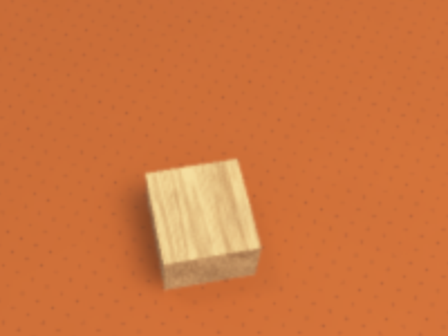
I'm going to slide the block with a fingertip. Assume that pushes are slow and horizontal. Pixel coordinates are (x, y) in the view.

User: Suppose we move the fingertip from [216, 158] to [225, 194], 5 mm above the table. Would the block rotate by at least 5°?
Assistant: Yes.
